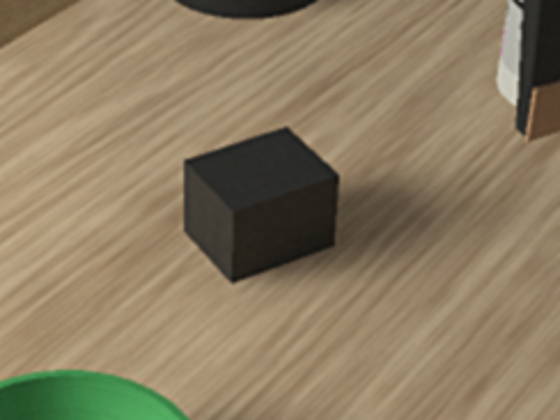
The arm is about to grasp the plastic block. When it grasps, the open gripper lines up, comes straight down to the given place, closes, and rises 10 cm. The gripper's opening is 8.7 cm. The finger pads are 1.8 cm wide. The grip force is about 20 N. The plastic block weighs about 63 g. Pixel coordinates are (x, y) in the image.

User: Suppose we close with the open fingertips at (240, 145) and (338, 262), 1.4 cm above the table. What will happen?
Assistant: It's held firmly, and lifts cleanly.
